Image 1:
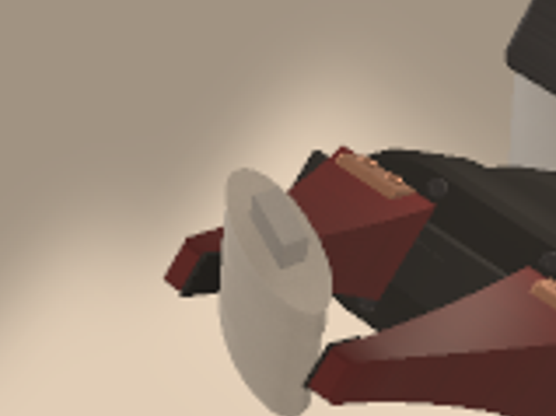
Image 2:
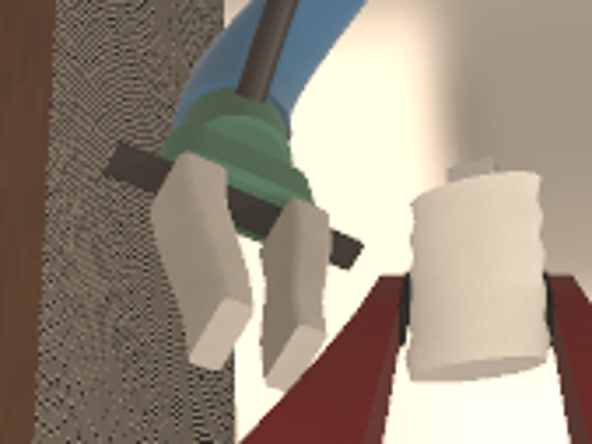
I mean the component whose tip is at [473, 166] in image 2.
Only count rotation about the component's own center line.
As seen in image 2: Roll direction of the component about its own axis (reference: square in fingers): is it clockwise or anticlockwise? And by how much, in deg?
anticlockwise, 25°

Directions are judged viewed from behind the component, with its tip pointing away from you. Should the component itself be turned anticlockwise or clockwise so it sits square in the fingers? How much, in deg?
clockwise, 25°

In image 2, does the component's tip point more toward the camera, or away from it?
away
